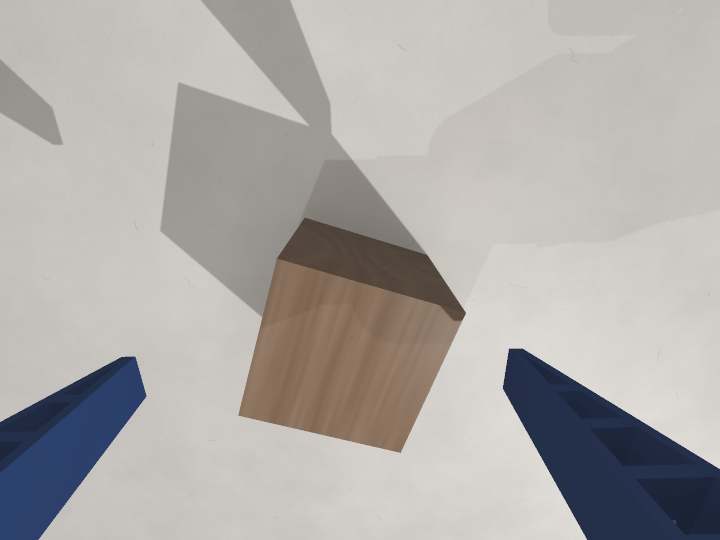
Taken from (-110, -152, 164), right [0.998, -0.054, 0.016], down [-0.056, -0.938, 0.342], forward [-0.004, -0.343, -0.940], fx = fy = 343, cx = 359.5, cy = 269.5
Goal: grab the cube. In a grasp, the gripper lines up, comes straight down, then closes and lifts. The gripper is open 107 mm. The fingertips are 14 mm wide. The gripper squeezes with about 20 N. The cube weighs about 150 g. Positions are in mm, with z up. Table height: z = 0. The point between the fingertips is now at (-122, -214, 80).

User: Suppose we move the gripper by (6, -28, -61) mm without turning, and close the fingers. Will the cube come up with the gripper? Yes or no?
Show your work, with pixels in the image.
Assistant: Open fingertips: (241, 345) and (460, 340)
Their height above the table: 19 mm
Way in: clear.
The fingers overlap it by 45 mm from their tips.
Width at the pads: 69 mm
Once gripped, the pads press on it about 5° from head-on.
Weight: about 150 g
Center of mass: (347, 322), 21 mm horizontally from the middle of where it's gripped
The pads can hold that.
Answer: Yes
